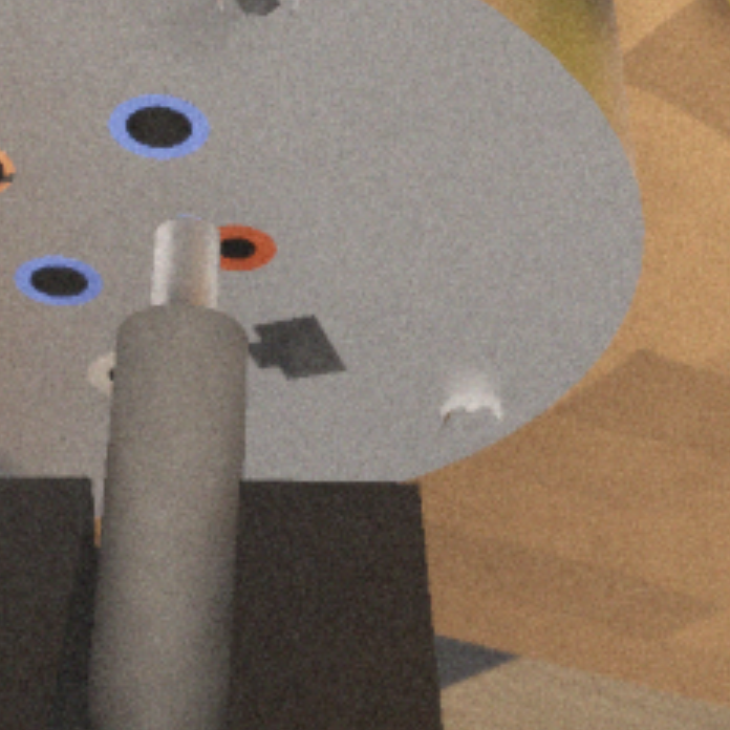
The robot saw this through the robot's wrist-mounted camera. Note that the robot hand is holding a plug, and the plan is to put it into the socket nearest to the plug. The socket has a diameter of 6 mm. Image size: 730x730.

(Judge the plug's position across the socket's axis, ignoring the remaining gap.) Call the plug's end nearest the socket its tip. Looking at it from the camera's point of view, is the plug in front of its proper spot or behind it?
front

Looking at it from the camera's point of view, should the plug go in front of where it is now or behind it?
behind

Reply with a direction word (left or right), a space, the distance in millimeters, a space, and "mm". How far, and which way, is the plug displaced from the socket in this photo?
right 3.2 mm

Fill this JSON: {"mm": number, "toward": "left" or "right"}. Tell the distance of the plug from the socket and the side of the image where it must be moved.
{"mm": 3.2, "toward": "left"}

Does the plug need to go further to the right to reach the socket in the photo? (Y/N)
N
